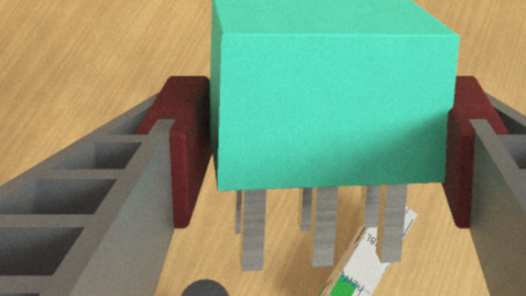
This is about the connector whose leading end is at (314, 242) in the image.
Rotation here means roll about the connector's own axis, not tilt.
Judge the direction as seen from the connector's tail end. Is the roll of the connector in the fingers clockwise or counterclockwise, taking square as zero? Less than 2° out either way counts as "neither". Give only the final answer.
counterclockwise

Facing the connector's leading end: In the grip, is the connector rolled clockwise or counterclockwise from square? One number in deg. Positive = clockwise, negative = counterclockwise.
11.2

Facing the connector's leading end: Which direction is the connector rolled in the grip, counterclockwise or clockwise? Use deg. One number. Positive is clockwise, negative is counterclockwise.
11.2

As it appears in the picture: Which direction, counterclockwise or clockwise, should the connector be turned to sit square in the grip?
clockwise
